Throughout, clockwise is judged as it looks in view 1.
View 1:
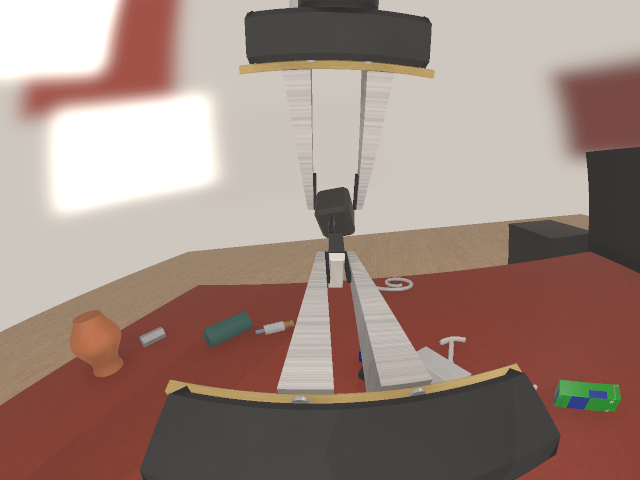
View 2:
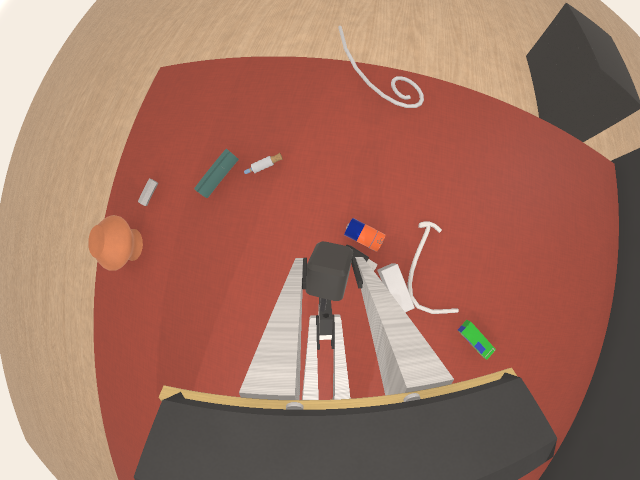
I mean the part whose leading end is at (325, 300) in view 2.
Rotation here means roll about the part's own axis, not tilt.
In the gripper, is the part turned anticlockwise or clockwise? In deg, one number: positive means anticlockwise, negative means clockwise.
16
